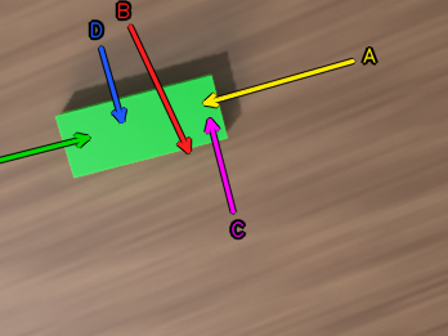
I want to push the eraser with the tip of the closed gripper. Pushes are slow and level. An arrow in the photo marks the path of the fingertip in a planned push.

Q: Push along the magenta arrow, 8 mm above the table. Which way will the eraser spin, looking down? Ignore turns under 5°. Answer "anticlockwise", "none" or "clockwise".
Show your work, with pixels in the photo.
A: The push goes from (233, 211) to (209, 120).
In the photo, it goes mostly up.
The center of mass is at (143, 125).
The push's line passes right of the center of mass.
Pushing up, right of the center of mass, turns it counterclockwise.
Answer: anticlockwise
